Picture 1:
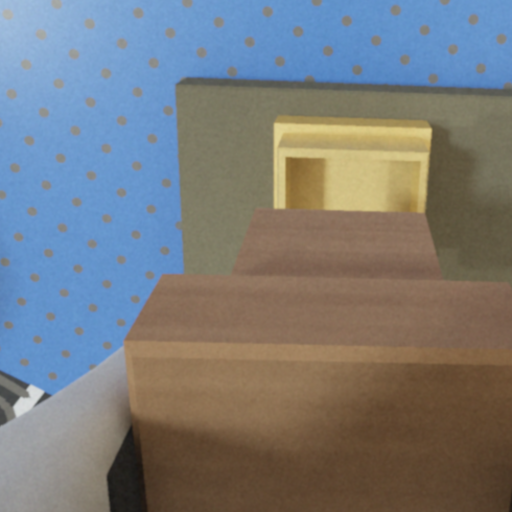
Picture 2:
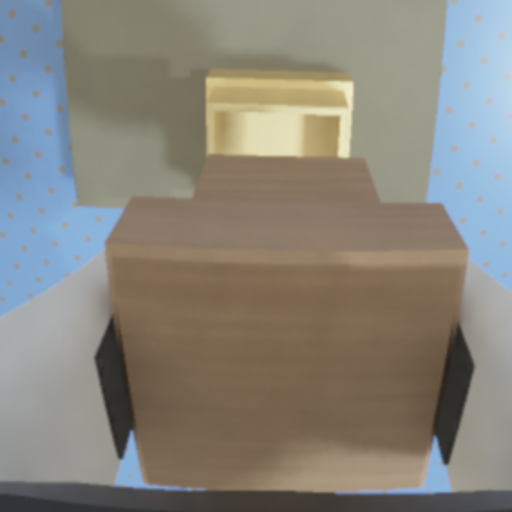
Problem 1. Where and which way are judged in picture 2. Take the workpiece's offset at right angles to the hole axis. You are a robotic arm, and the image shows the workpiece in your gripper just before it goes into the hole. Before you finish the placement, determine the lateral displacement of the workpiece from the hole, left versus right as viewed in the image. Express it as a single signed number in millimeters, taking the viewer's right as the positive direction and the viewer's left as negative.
+2.3 mm

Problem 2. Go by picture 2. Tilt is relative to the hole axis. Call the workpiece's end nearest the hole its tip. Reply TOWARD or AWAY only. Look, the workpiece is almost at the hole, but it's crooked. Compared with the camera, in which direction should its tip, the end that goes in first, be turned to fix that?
TOWARD

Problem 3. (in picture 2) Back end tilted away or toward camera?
toward

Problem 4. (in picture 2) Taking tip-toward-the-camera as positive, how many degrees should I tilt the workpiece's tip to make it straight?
3 degrees

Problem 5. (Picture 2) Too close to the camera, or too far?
Too close.

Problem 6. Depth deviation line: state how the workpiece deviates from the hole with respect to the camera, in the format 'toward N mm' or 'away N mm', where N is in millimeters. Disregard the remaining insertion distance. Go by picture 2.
toward 1.0 mm

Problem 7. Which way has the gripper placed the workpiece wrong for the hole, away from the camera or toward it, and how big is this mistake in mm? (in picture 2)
Toward the camera, 1.0 mm.
